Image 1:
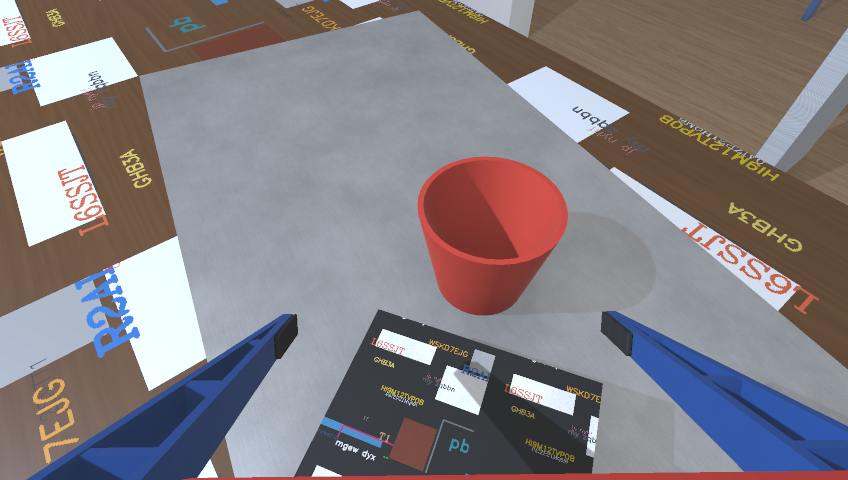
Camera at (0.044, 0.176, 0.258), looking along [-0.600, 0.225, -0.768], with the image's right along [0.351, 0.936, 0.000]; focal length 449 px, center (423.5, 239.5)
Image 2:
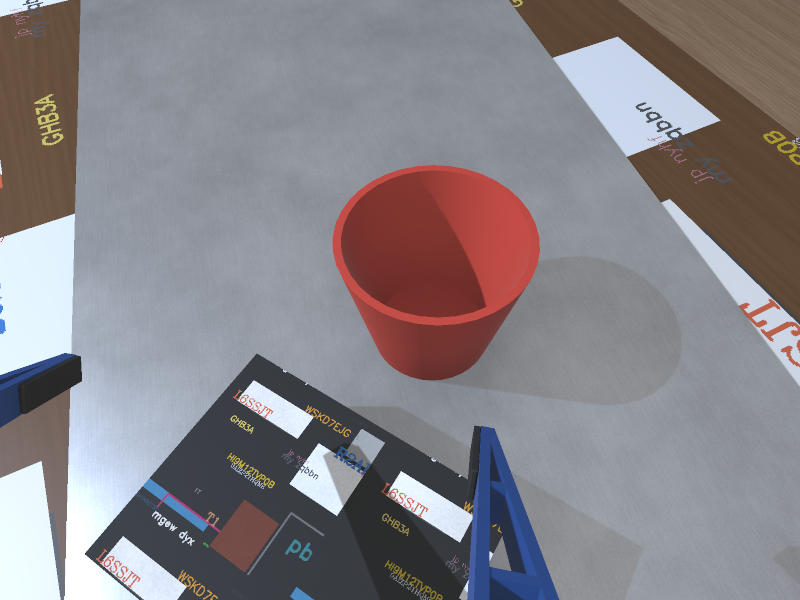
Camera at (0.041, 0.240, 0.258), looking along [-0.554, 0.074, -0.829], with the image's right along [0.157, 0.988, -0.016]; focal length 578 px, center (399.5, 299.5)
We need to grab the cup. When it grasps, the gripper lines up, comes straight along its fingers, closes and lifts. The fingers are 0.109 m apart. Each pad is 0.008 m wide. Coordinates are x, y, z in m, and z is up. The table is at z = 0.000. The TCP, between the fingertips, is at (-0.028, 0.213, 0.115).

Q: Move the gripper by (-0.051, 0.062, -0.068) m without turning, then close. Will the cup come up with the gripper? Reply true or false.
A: false

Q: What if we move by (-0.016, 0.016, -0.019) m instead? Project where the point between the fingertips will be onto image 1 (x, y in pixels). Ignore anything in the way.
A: (467, 302)

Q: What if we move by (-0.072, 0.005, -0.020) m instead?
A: (400, 219)

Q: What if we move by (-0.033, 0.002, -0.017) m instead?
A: (423, 277)

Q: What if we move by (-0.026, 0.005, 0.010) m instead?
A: (436, 247)

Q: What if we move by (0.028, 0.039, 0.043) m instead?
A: (631, 285)

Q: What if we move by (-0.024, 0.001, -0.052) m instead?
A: (427, 333)

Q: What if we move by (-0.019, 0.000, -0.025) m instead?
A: (429, 315)

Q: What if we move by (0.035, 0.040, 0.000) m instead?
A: (600, 372)
